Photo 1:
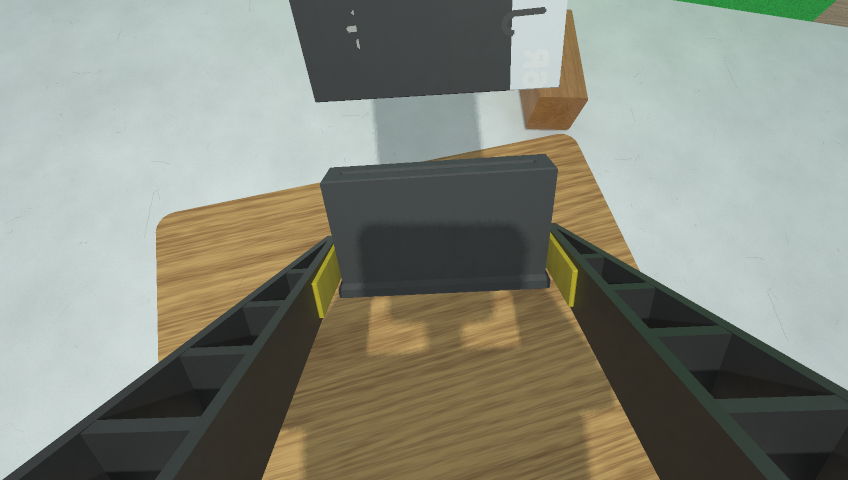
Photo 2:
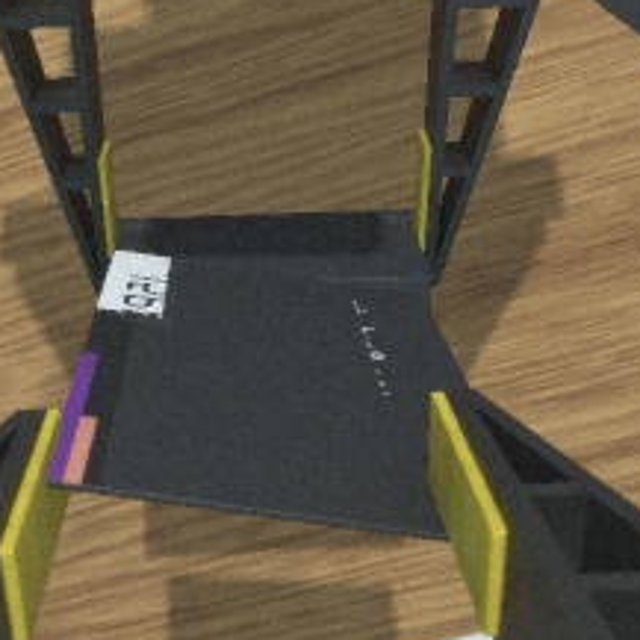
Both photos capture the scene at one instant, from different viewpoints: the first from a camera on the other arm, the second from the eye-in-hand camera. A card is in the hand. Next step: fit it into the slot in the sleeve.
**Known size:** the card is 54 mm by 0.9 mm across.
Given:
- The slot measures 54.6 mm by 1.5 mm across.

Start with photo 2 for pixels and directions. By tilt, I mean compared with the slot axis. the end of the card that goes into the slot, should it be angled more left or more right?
right
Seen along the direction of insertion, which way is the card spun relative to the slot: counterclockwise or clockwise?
It's spun clockwise.
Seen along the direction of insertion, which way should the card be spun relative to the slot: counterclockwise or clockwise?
It should be spun counterclockwise.
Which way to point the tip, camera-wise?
Toward the camera.
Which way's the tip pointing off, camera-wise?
Away from the camera.
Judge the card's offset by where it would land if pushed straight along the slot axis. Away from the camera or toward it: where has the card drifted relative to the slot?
Toward it
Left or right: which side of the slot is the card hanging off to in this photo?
right
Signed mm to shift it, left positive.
0.8 mm
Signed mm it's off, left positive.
-0.8 mm
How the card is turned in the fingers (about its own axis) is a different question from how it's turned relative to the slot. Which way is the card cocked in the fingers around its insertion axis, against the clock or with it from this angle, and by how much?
With the clock, 12°
